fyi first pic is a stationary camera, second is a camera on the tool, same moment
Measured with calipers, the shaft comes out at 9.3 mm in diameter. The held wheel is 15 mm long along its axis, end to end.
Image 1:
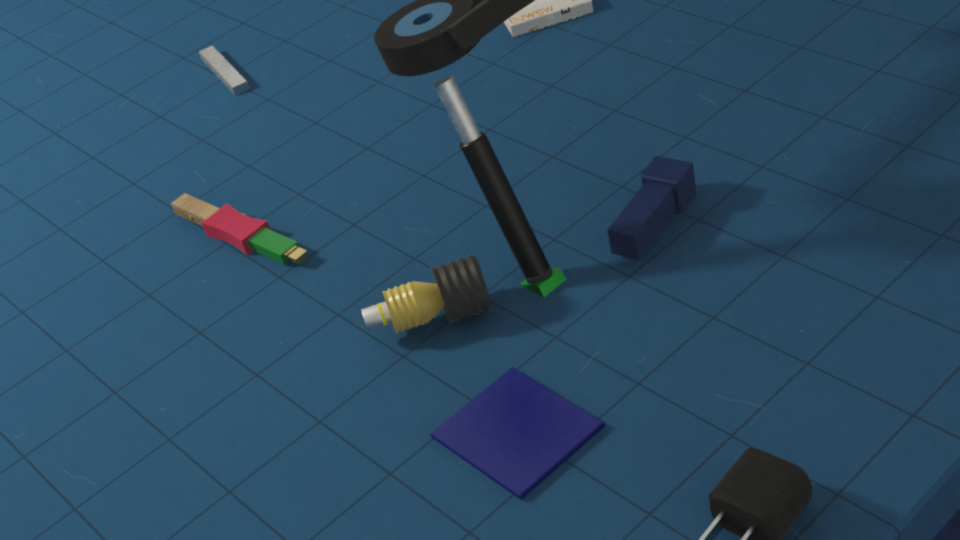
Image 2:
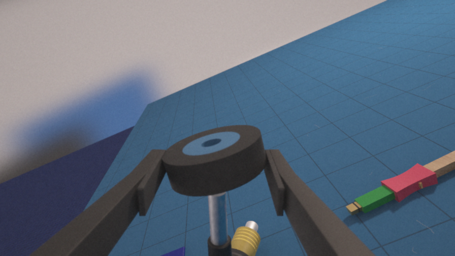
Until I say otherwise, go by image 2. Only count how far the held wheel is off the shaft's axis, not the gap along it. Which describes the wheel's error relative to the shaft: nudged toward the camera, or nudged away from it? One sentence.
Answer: It's nudged toward the camera.
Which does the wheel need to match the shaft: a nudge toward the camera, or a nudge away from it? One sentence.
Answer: It needs a nudge away from the camera.
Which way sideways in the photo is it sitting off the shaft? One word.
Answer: right
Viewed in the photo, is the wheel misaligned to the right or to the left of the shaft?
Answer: Right
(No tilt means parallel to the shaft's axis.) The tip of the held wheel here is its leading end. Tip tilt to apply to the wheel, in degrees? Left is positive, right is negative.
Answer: +12°
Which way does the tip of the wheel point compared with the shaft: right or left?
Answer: Right
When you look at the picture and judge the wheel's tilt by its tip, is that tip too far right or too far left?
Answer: The tip is too far right.
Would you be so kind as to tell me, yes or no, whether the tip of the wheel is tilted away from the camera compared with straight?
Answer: No
